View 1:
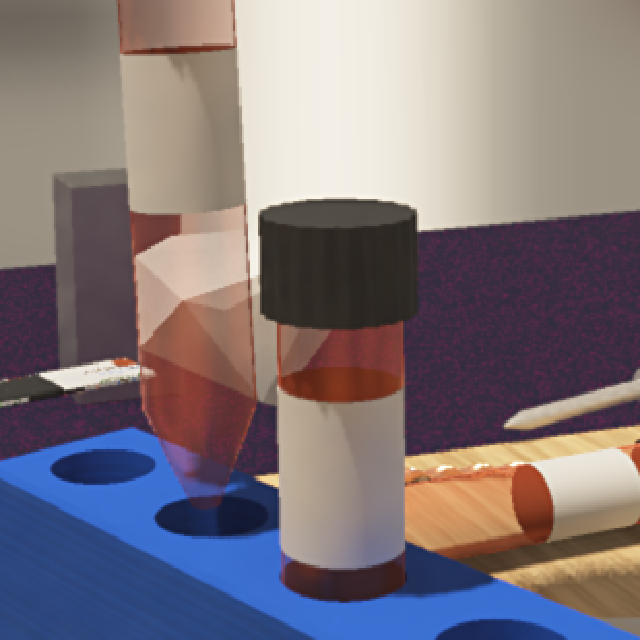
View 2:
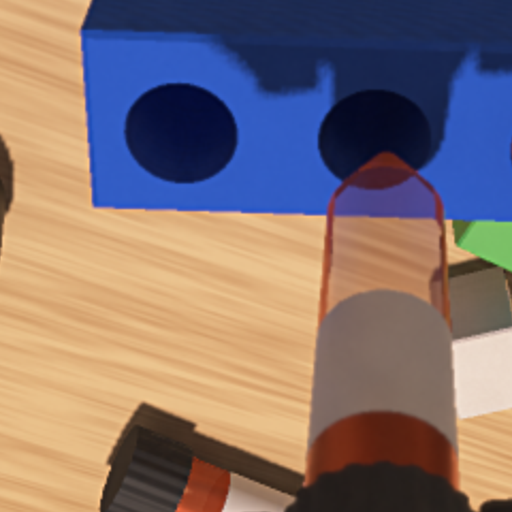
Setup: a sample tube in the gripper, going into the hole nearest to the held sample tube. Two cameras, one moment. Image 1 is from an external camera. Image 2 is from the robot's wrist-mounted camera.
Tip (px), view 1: (205, 504)
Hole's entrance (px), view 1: (211, 516)
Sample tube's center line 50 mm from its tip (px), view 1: (188, 205)
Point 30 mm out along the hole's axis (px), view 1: (207, 341)
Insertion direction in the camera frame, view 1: [0.02, 0.99, 0.15]
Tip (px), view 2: (386, 164)
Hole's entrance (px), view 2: (374, 140)
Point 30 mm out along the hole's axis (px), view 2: (379, 235)
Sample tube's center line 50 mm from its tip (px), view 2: (383, 344)
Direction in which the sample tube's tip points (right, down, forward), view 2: [0.06, -0.57, 0.82]
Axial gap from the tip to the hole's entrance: 3 mm
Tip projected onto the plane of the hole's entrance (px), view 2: (385, 155)
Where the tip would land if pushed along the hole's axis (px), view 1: (206, 523)

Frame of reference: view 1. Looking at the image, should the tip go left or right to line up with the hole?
Right

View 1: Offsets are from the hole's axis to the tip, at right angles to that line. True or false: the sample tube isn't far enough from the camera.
True

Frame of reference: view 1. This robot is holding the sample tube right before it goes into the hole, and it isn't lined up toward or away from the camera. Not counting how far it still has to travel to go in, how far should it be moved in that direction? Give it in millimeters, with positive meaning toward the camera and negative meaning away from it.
-3 mm

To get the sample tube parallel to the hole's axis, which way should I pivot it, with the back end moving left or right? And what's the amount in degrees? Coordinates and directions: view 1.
Right, 2°

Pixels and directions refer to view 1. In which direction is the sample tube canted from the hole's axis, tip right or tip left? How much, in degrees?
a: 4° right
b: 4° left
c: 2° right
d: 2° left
c

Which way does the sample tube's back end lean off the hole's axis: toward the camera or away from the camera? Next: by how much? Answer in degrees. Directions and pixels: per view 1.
Away, 2°

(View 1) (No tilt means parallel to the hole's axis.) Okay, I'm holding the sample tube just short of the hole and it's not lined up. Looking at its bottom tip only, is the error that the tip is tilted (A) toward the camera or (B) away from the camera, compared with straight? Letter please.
A
